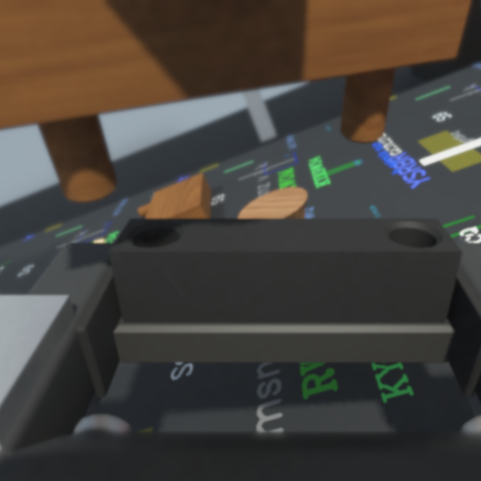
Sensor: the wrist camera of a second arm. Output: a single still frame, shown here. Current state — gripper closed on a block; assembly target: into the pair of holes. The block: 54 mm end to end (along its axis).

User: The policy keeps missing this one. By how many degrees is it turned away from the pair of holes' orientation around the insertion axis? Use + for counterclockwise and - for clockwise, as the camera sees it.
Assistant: 22°
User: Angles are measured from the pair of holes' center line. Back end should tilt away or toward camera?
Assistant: away
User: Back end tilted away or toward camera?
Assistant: toward
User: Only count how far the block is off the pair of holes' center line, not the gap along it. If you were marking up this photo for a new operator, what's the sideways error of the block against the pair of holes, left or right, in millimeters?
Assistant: Left, 8 mm
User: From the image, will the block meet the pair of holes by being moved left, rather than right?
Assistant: No
